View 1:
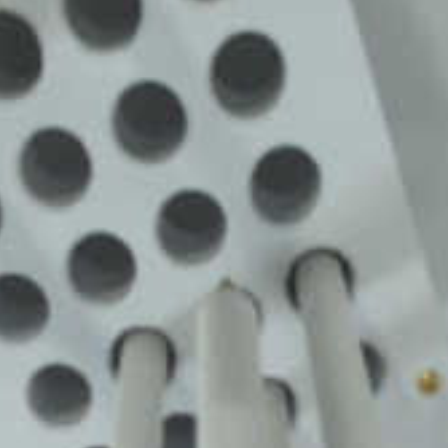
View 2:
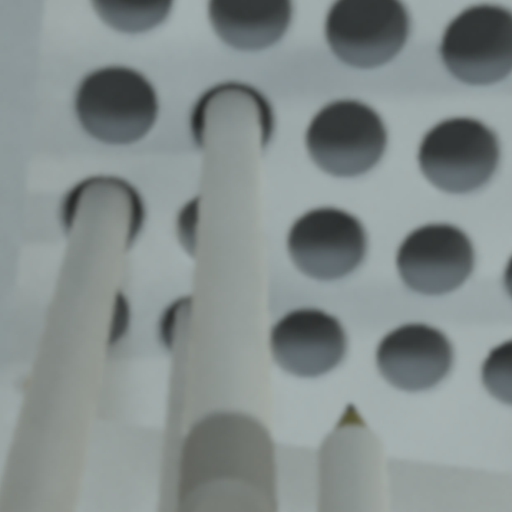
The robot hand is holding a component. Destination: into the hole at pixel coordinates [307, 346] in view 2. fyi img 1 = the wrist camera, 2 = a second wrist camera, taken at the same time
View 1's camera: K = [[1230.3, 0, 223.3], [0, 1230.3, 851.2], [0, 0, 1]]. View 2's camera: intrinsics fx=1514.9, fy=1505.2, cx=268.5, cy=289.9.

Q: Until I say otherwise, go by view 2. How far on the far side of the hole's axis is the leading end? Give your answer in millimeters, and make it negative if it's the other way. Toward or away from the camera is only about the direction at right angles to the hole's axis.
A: -10.1
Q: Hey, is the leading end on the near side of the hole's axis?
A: Yes
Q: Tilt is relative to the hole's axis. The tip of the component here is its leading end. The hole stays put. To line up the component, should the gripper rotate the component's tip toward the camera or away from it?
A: Rotate the tip 2° toward the camera.
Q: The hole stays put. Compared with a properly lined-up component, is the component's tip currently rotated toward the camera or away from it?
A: The tip is rotated 2° away from the camera.
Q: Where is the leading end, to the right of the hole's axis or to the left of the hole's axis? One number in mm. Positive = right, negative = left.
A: 5.3
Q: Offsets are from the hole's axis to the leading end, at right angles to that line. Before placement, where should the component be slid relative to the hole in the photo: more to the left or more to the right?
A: It should be slid more to the left.
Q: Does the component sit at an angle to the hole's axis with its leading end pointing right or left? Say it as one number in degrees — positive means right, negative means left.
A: 3
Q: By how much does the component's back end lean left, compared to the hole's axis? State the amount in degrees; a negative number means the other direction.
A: 3
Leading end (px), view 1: [226, 279]
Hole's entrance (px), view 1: [286, 187]
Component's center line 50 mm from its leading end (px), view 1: [232, 442]
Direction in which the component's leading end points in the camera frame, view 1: [-0.02, -0.72, 0.69]
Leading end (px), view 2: [350, 406]
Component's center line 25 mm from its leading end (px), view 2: [353, 496]
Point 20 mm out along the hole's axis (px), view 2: [313, 402]
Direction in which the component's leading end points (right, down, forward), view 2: [0.04, -0.37, 0.93]
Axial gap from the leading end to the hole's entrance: 41.6 mm
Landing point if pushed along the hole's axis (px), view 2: [333, 287]
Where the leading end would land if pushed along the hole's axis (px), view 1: [222, 200]
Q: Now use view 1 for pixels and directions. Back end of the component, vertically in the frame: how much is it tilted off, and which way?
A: 4°, down
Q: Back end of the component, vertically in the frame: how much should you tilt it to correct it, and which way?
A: 4°, up
